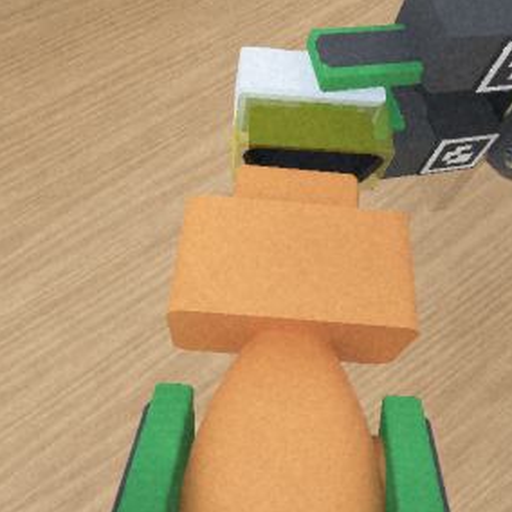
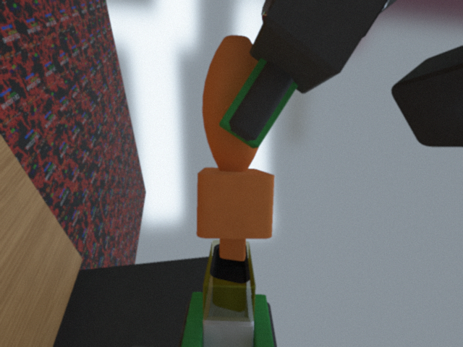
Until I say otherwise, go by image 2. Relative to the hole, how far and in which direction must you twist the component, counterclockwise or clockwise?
Twist it 4° clockwise.
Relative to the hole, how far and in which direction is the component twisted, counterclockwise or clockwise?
It's twisted 4° counterclockwise.
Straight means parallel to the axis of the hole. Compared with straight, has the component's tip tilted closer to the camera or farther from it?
Closer to the camera.
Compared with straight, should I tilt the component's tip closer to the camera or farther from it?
Farther from the camera.
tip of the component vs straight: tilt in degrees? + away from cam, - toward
-4°
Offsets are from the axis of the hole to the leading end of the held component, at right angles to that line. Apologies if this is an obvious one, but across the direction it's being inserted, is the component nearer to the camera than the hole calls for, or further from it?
further
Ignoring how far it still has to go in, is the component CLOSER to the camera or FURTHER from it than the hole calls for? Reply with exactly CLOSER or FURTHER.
FURTHER
